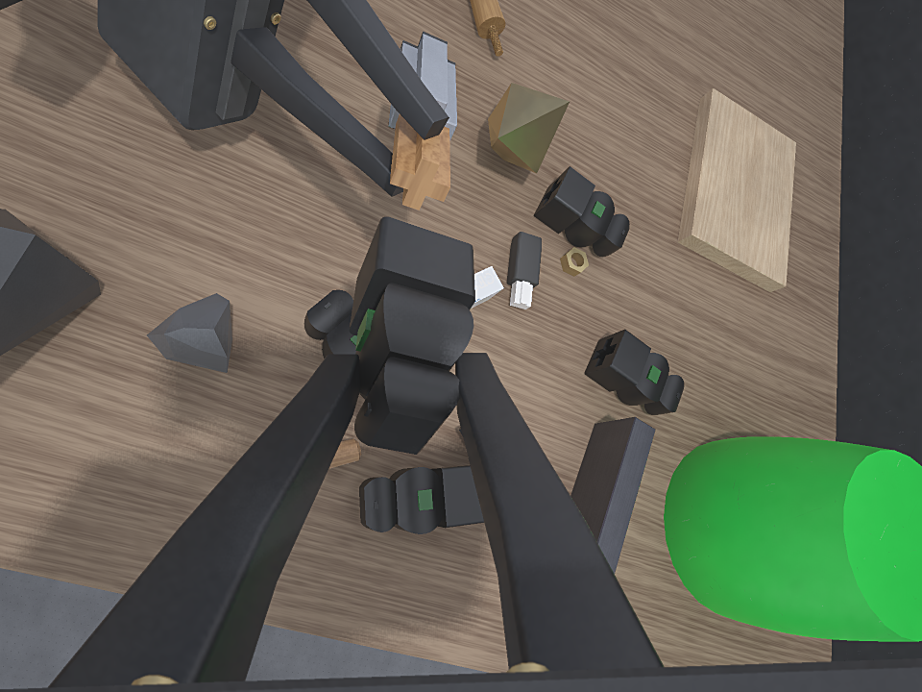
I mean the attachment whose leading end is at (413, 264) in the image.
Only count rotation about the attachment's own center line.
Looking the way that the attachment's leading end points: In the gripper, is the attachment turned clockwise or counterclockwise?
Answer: Clockwise

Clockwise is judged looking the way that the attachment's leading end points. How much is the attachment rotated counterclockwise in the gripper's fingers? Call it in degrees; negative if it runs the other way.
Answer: -22.8
